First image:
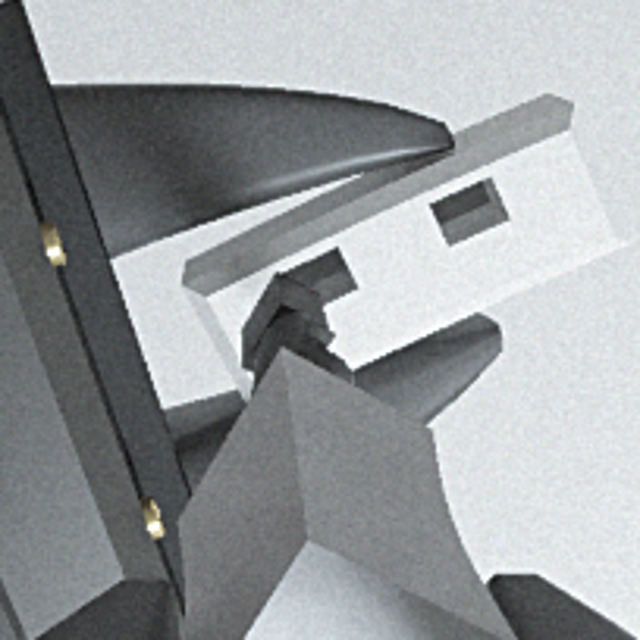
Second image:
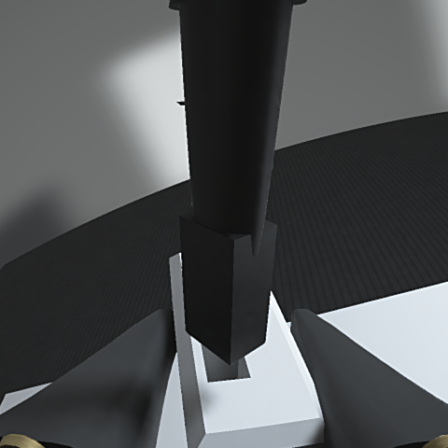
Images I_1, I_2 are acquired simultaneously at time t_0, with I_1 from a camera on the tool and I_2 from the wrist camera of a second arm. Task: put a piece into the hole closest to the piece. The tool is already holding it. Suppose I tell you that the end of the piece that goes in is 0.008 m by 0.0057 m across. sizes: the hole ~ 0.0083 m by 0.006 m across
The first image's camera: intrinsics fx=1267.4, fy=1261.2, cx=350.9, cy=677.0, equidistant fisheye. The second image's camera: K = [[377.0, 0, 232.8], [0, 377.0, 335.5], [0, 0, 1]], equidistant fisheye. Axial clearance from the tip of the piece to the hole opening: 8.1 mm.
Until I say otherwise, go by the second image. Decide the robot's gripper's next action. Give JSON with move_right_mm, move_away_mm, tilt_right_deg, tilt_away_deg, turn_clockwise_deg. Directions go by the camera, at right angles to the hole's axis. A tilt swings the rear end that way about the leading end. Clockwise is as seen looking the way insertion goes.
{"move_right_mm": 0.0, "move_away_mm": 4.9, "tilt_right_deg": 0, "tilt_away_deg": 0, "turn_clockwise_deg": 33}
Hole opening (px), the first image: (317, 282)
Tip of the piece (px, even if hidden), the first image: (280, 310)
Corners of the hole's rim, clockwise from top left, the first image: (275, 275), (338, 245), (360, 288), (297, 318)
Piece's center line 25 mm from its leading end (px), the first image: (289, 377)
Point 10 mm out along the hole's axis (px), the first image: (323, 302)
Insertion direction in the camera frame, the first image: [-0.09, -0.52, 0.85]
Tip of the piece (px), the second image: (224, 338)
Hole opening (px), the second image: (224, 359)
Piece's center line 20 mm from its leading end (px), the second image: (228, 173)
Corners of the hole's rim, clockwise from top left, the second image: (200, 343), (239, 339), (250, 377), (207, 382)
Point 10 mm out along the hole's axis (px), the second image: (225, 302)
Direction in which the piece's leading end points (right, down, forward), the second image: [-0.03, 0.77, 0.64]
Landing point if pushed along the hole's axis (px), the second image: (224, 384)
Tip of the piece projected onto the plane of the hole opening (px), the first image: (277, 293)
